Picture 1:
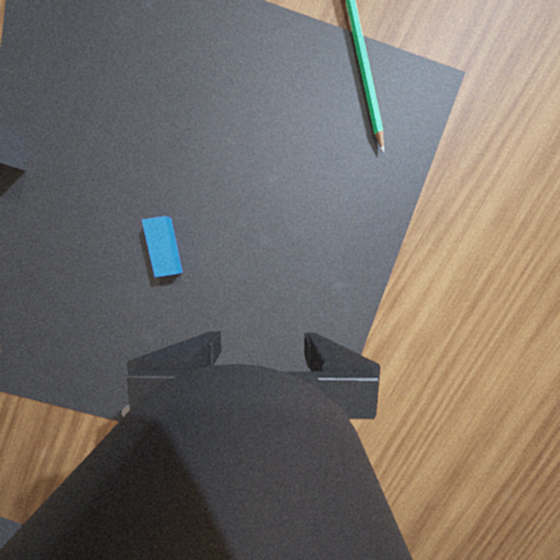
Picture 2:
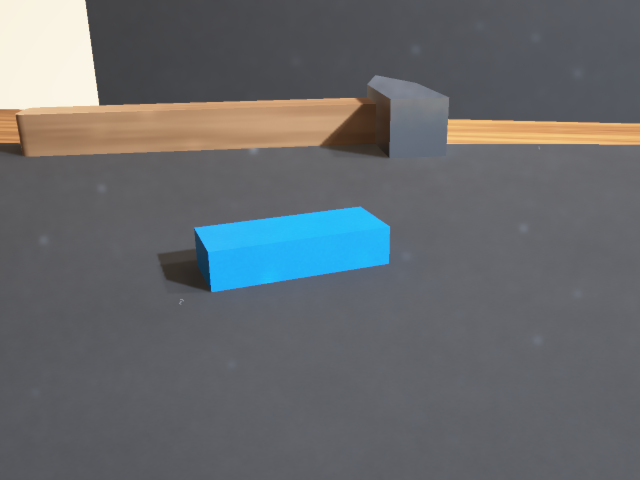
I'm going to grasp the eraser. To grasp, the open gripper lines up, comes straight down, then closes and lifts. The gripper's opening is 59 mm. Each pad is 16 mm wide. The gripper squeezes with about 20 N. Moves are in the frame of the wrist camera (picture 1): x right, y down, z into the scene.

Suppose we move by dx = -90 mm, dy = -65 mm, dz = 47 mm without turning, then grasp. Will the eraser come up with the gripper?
Yes.

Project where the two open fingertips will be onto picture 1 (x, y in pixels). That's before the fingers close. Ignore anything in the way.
(137, 256) and (201, 257)

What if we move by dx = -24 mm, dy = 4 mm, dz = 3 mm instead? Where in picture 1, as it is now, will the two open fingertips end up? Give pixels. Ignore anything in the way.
(189, 345) and (270, 346)

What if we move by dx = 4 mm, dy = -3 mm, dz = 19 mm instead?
(232, 331) and (306, 332)
